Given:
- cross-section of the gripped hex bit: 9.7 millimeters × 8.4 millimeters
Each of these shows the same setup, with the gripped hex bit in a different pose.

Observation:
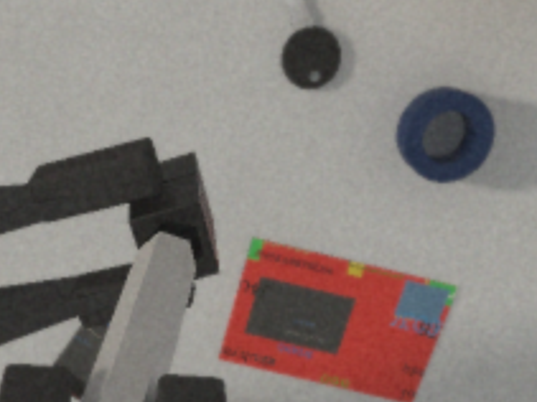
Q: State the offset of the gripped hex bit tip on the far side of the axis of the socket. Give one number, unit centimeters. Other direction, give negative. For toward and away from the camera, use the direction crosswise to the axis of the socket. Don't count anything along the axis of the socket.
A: -0.2
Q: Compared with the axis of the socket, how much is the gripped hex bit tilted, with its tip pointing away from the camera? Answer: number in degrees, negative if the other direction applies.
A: -2
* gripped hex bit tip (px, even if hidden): (167, 257)
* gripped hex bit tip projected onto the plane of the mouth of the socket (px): (167, 238)

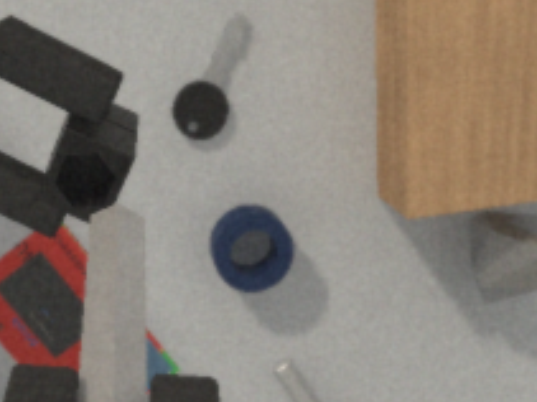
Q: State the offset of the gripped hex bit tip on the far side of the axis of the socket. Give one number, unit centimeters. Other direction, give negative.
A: 0.2
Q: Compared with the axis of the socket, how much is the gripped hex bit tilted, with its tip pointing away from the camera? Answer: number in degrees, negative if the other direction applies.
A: -8
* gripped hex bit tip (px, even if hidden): (117, 228)
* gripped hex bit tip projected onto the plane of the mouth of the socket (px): (119, 201)
